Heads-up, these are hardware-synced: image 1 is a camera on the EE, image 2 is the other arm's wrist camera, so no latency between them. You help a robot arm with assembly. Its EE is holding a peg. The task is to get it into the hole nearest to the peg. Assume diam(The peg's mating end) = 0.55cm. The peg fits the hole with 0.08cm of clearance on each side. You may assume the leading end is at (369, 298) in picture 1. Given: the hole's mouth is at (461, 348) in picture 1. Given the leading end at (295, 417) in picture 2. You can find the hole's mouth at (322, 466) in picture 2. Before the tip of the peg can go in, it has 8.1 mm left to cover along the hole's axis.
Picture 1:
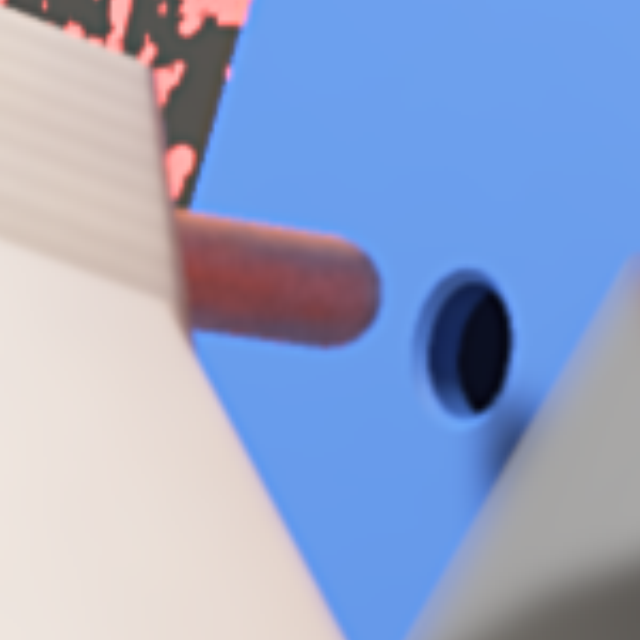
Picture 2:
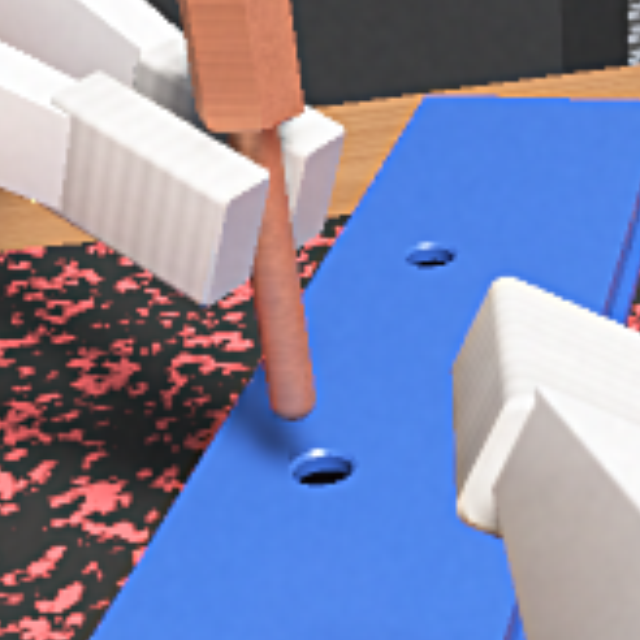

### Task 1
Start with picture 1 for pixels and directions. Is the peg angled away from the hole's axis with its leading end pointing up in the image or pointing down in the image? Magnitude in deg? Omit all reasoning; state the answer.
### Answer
1° up
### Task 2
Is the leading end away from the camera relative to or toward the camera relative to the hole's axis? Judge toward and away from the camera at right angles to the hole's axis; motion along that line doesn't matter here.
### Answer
Toward
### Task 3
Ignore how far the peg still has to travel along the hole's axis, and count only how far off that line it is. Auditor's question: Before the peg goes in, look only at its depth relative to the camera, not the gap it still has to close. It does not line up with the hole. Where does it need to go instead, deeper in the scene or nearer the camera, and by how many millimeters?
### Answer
Deeper in the scene, 2.3 mm
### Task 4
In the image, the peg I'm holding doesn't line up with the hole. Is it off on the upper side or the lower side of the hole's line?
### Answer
upper
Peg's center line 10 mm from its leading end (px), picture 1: (209, 274)
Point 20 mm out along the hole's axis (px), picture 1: (144, 297)
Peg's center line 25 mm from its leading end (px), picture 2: (267, 225)
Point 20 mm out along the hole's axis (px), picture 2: (305, 322)
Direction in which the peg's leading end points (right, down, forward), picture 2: [0.05, 0.87, 0.48]
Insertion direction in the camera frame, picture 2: [0.03, 0.87, 0.49]
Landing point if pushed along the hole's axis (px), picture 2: (302, 475)
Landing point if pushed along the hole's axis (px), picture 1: (493, 319)
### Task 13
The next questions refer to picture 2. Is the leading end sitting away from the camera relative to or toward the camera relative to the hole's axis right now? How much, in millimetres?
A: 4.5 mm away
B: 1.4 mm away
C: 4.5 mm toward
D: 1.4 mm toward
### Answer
D
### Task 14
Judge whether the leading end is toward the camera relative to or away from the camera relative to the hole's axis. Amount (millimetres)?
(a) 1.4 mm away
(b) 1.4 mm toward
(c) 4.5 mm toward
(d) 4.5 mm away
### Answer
b
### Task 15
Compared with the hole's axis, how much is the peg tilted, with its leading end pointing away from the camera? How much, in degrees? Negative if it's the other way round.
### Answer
-1
